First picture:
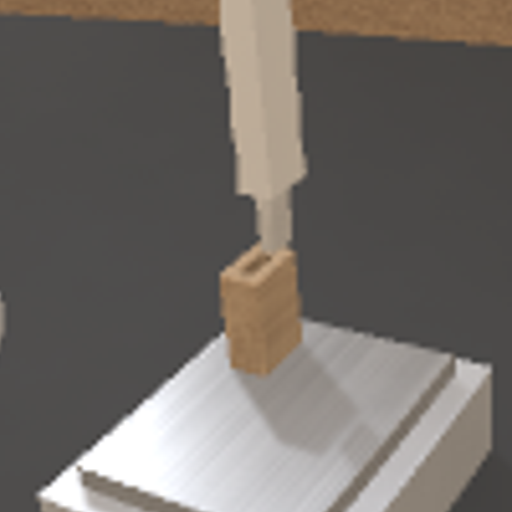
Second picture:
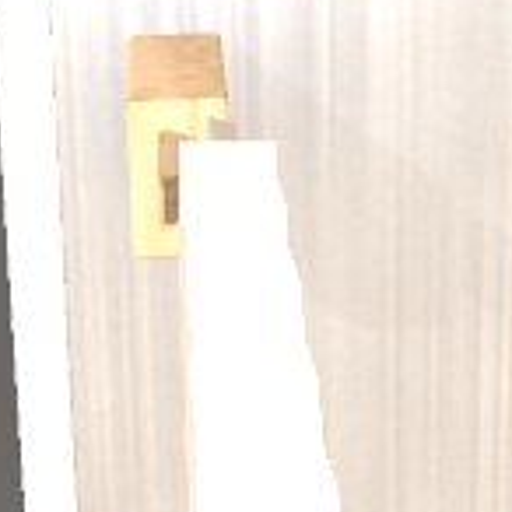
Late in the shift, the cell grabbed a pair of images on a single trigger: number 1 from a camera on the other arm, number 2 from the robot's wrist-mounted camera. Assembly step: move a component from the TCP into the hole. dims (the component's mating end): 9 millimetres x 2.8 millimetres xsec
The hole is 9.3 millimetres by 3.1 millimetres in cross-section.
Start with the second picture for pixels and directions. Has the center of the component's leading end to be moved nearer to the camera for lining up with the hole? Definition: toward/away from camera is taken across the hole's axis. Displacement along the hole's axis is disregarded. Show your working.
The second picture: leading end at [220, 158], hole at [180, 181]
The first picture: leading end at [278, 245], hole at [256, 262]
Let g be the gap along the axis, d the offset away from the second picture's camera, and s the offset to the right in the second picture
s ≈ 3.9 mm
In the second picture it looks -1.9 mm out along the axis: 0.33 g + 0.94 d - 0.03 s = -1.9
In the first picture it looks 3.0 mm out along the axis: 0.88 g - 0.41 d - 0.26 s = 3.0
Solving: g = 3.2 mm, d = -3.0 mm
Answer: No
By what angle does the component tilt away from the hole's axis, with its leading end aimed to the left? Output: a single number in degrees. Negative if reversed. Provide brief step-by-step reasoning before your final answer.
Leading end at [220, 158]
50 mm back along its center line: [244, 390]
If it were straight, that would be at [244, 390]
The difference has a component of 0.0 px to the right
At about 14.34 px/mm, that's 0.0 / 14.34 = 0.0 mm
Its back end leans asin(0.0 / 50) = 0° that way
Answer: 0
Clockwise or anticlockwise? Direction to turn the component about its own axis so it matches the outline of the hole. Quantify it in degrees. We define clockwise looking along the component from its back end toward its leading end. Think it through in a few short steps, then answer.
Across its leading end, its midline runs from [207, 158] to [232, 158]
Matched to the hole, that would run from [207, 158] to [232, 157]
So it's rolled about 2° clockwise
Answer: Anticlockwise, 2°
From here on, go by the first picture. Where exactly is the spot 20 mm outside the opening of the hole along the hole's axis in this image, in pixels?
[247, 176]
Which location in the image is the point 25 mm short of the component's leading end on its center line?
[267, 135]
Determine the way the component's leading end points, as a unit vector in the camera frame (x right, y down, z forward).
[0.10, 0.91, 0.39]
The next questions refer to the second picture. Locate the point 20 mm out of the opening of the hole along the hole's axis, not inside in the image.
[183, 259]
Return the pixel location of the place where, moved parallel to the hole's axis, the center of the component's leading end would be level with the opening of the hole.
[219, 147]
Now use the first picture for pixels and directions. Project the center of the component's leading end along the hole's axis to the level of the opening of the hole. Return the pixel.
[280, 259]
